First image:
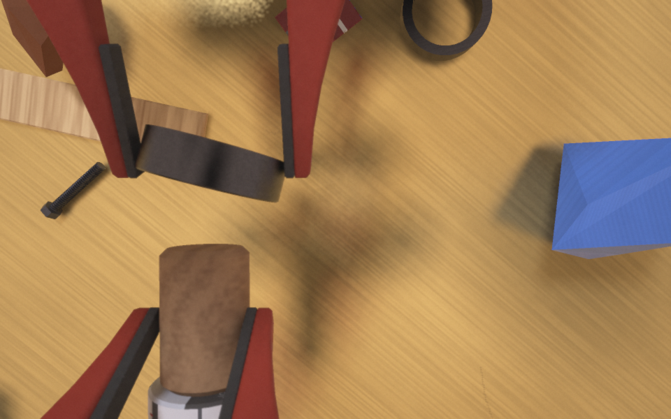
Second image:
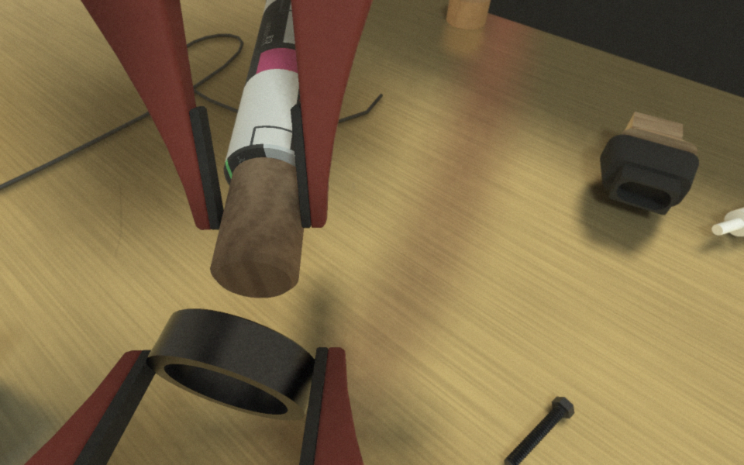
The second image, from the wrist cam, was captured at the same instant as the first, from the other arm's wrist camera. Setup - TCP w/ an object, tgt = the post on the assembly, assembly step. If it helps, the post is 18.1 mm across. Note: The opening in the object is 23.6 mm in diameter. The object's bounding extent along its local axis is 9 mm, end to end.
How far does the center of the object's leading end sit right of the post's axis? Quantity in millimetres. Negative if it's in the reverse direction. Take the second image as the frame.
0.5
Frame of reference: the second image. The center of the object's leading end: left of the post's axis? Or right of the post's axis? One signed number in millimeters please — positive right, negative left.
0.5
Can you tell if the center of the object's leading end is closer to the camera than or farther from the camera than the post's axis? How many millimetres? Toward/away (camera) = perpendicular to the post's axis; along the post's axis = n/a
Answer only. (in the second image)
Farther, 2.5 mm
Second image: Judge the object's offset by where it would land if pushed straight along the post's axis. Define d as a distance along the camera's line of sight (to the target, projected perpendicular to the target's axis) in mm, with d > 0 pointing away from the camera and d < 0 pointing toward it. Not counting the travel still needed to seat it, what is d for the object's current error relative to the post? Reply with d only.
2.5
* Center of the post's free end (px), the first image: (205, 247)
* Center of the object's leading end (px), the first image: (210, 185)
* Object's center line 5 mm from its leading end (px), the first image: (216, 163)
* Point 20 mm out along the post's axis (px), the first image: (205, 152)
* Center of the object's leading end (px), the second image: (246, 346)
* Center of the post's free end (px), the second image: (254, 280)
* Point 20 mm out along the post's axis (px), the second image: (237, 377)
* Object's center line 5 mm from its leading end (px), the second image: (235, 371)
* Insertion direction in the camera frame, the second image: [-0.01, -0.81, 0.58]
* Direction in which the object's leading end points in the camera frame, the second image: [0.25, -0.78, 0.57]
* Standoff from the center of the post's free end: 13.1 mm
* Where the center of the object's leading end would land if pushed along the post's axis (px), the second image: (255, 286)
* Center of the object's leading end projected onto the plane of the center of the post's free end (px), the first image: (210, 246)
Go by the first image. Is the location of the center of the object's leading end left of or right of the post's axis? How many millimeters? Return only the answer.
Right, 1.0 mm
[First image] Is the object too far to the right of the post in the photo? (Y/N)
Y
